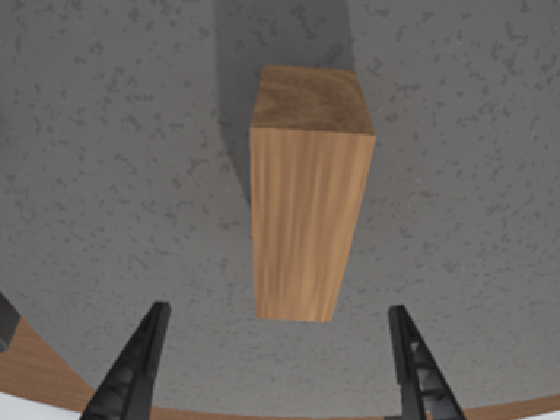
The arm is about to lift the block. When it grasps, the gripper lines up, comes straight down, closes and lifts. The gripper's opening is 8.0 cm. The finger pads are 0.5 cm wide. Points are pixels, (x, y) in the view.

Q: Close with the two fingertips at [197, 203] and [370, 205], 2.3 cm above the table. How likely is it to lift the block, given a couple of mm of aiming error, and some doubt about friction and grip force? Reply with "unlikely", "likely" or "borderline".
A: likely
